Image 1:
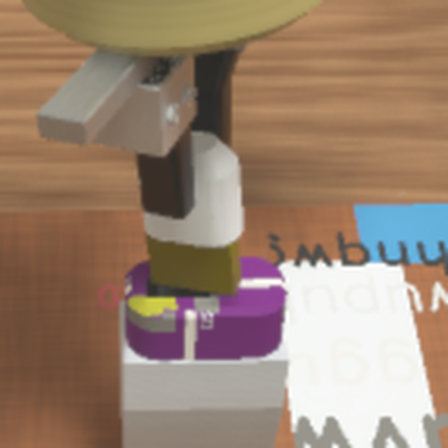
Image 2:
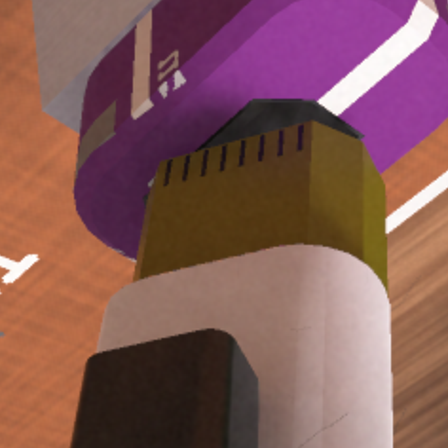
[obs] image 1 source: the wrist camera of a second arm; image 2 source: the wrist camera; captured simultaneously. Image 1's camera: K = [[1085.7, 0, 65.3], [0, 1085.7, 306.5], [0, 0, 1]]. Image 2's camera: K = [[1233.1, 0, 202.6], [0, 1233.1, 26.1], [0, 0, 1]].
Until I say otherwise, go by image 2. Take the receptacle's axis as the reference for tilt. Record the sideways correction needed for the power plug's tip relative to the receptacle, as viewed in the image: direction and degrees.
Left, 7°
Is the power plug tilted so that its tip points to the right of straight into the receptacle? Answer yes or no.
yes
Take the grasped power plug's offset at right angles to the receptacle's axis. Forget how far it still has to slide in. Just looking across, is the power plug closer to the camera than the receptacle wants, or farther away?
closer
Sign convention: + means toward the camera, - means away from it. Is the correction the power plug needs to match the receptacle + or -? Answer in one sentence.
The correction is -.
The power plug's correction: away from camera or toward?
Away from the camera.
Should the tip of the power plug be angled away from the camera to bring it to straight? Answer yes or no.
yes
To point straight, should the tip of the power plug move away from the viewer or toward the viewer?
away
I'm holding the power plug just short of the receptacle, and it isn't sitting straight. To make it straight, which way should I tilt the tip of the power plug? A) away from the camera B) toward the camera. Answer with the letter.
A
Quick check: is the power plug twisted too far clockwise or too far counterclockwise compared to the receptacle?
clockwise
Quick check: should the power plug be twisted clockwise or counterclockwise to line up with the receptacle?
counterclockwise
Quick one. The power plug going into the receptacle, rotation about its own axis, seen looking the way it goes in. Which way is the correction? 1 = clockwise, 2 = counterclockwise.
2
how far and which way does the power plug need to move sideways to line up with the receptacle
1.7 mm left
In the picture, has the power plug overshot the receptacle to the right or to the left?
It has overshot to the right.
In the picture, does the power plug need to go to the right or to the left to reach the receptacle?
It needs to go to the left.
